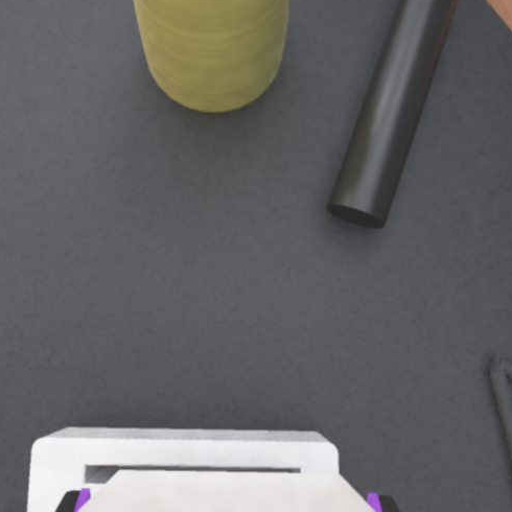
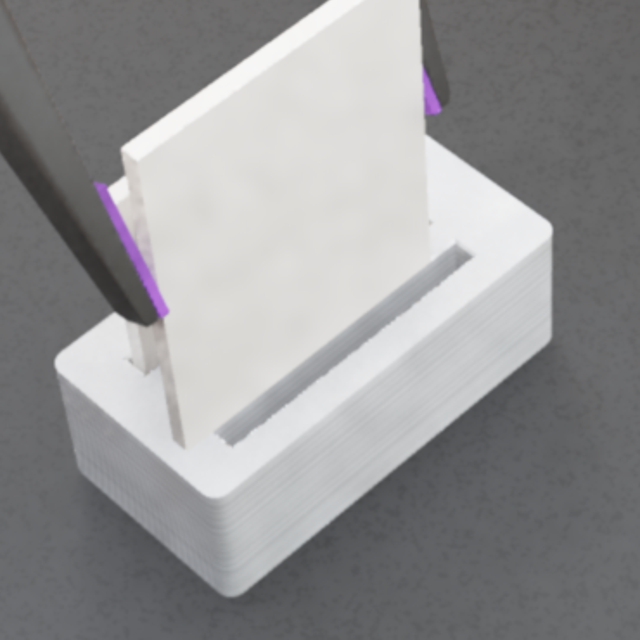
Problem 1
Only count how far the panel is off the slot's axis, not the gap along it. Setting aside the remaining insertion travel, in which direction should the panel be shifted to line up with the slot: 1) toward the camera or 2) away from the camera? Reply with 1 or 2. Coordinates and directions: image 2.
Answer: 2
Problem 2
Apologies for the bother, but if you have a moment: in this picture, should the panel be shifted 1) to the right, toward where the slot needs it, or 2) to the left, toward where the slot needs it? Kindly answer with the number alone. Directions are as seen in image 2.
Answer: 1
